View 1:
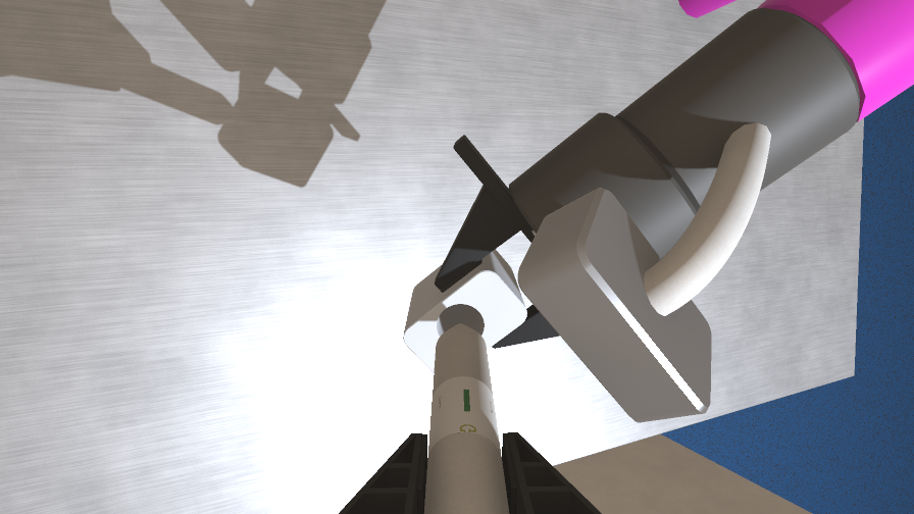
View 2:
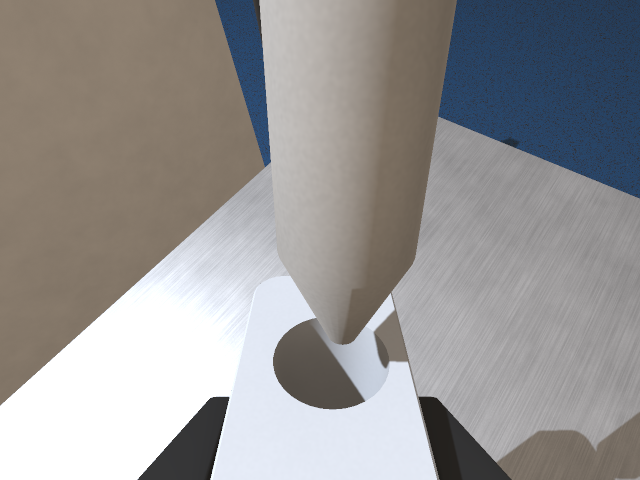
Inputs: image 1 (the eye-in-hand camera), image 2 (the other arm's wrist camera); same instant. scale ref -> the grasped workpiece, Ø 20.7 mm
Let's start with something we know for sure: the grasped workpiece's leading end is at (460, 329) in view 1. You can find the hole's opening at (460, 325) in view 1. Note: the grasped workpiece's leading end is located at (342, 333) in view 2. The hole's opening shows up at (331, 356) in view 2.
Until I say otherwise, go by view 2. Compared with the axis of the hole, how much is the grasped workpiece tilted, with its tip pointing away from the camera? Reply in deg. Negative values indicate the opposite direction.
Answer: 0.0
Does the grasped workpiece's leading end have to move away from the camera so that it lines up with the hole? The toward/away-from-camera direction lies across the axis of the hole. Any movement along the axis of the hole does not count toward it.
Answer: yes
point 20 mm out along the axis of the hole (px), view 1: (461, 347)
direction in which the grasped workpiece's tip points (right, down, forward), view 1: [-0.01, -0.31, 0.95]
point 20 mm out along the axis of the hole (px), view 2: (333, 272)
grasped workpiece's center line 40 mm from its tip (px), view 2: (352, 95)
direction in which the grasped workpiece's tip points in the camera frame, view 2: [0.00, 0.85, 0.52]
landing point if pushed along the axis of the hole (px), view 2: (340, 362)
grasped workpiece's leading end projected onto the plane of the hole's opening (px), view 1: (460, 321)
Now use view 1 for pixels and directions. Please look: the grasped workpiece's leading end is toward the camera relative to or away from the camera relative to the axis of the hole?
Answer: toward
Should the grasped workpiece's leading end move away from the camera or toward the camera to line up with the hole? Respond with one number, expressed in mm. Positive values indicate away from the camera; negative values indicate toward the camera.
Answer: +2.2
